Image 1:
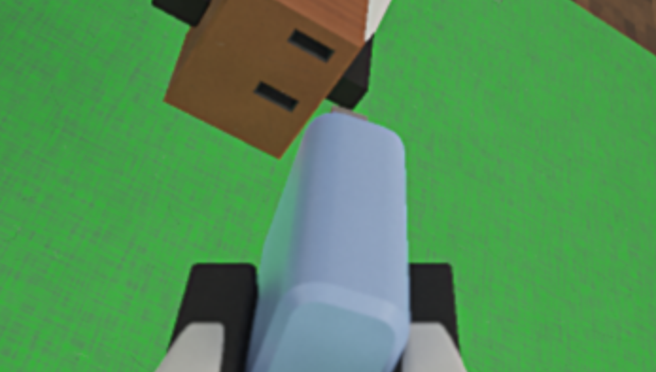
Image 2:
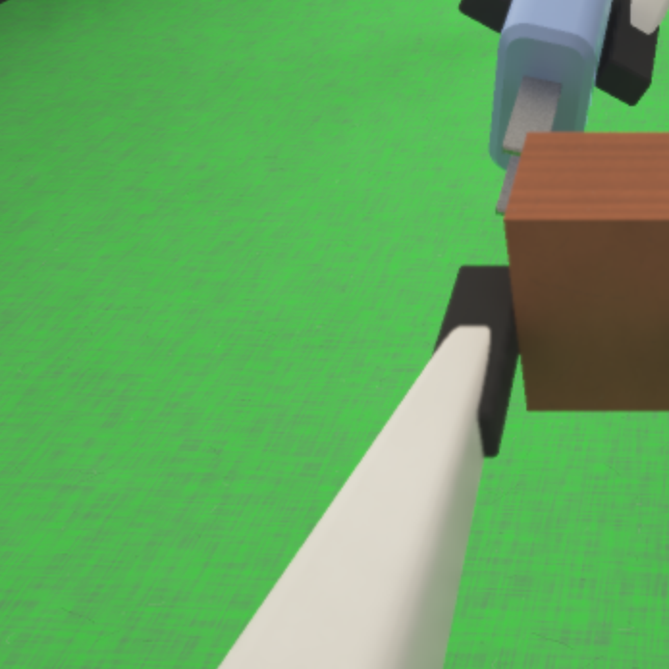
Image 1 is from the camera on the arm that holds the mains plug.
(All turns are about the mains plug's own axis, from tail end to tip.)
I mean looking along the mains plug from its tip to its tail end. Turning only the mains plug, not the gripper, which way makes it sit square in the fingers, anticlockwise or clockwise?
clockwise
